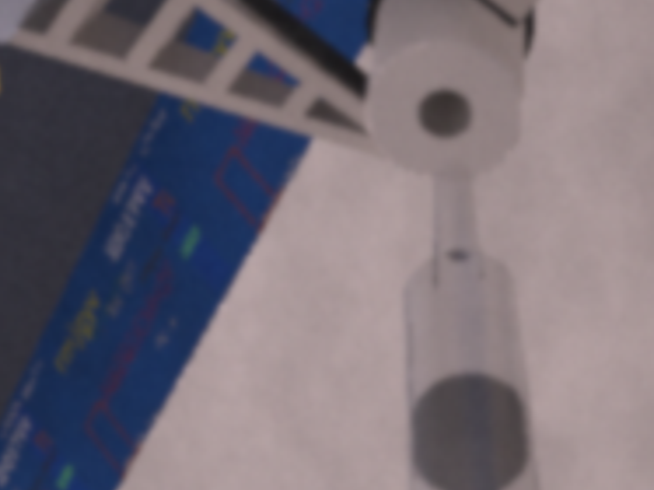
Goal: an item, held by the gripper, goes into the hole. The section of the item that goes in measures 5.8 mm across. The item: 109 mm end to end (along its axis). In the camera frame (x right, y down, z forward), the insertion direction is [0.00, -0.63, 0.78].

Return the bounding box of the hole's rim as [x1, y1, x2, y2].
[417, 89, 473, 138]
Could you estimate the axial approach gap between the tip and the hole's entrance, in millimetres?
12.0
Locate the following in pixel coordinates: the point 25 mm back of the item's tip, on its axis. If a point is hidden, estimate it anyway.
(460, 297)
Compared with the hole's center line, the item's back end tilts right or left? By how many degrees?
4 degrees right
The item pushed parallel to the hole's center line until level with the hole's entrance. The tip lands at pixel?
(454, 125)
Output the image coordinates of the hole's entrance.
(445, 114)
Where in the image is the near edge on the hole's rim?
(446, 89)
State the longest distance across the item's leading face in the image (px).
37
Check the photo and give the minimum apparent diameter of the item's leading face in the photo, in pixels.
32
